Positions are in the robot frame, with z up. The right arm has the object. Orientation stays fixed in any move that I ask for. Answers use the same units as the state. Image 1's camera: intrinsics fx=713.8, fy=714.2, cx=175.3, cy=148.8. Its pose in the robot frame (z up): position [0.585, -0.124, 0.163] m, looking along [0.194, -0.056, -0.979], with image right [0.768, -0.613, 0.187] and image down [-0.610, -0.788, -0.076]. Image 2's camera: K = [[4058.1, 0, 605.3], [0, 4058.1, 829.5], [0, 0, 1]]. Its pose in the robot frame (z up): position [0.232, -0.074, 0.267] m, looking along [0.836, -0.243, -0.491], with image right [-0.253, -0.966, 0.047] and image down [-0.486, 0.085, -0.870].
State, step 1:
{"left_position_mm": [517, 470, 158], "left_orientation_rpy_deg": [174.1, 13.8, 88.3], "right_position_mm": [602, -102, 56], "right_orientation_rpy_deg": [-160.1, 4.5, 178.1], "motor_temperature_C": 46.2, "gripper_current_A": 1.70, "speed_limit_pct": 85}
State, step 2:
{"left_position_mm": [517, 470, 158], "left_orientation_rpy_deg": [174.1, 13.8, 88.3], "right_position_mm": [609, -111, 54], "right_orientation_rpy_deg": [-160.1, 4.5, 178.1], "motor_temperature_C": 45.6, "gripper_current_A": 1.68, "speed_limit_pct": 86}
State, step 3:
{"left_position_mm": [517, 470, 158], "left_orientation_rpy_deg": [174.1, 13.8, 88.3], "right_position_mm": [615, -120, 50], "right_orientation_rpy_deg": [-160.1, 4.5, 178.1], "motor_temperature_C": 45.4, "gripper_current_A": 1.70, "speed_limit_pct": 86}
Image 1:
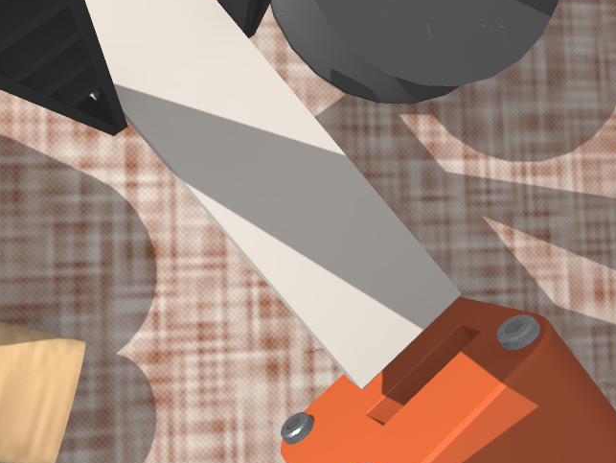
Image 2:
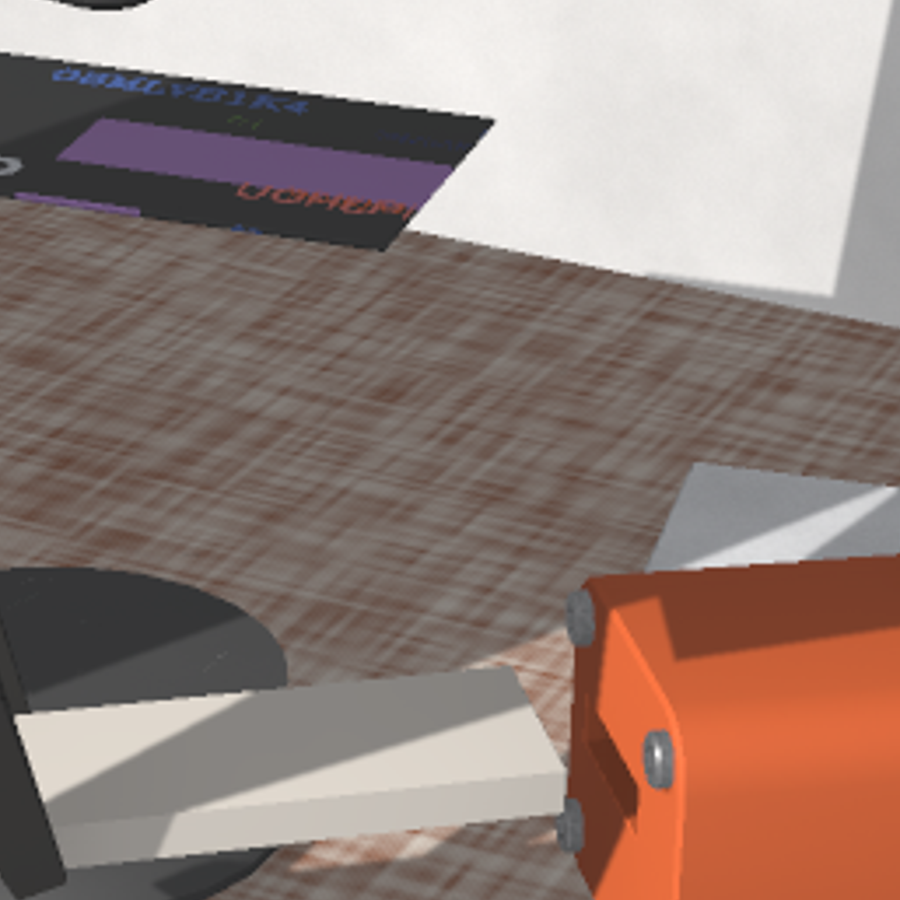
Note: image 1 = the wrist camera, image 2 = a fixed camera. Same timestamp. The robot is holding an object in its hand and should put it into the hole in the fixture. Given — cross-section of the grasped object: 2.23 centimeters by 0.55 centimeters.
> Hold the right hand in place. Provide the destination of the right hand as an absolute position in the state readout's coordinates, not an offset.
[615, -120, 50]
